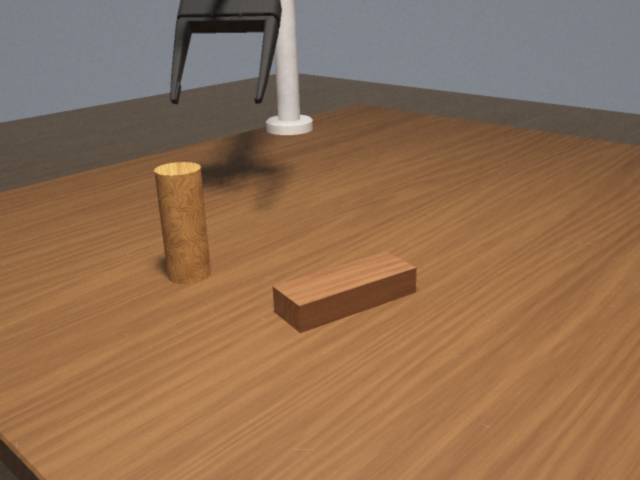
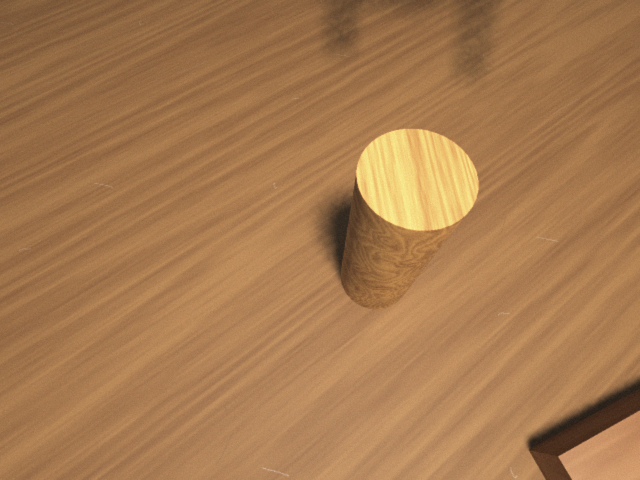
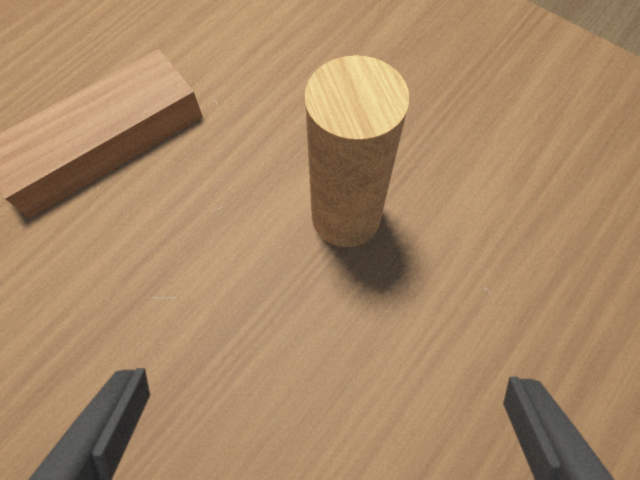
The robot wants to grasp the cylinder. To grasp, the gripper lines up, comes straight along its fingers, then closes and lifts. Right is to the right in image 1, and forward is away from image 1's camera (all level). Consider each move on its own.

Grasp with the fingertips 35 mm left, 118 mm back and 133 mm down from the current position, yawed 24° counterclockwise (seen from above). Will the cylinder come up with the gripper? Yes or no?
Yes

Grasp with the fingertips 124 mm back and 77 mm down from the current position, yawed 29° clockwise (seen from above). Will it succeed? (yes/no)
no

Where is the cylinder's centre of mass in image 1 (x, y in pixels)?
[183, 223]
